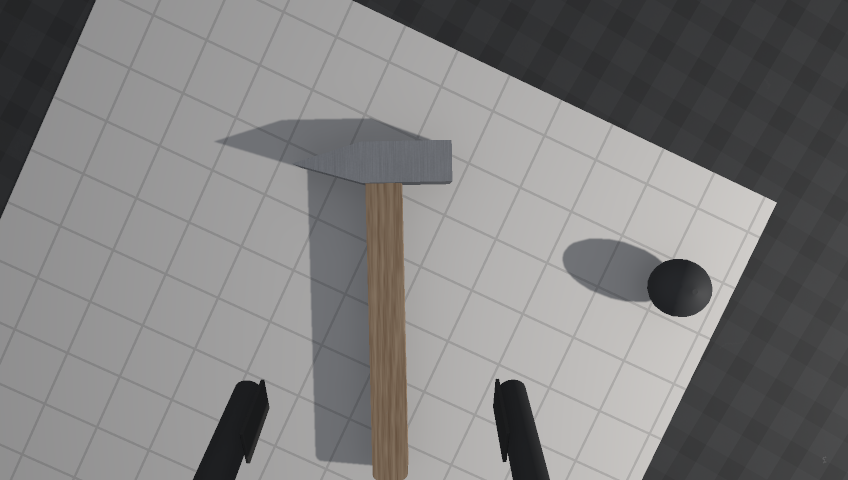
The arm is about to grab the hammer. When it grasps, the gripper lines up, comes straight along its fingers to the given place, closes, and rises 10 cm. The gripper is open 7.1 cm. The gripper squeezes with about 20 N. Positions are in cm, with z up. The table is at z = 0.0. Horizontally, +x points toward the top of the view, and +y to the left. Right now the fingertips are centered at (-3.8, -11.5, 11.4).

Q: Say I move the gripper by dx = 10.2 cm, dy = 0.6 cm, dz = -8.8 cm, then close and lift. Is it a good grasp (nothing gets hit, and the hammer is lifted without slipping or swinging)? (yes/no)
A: no

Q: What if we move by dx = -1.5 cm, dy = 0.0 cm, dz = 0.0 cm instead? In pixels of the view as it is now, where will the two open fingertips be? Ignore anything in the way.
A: (267, 440) and (493, 439)

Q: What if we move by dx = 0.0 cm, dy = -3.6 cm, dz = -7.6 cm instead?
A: (395, 336) and (546, 336)

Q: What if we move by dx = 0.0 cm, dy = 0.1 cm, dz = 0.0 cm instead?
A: (263, 393) and (490, 392)

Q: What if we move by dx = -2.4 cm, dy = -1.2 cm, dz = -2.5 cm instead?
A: (322, 435) and (516, 434)

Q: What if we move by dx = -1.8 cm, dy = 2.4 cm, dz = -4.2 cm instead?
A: (240, 402) and (418, 401)
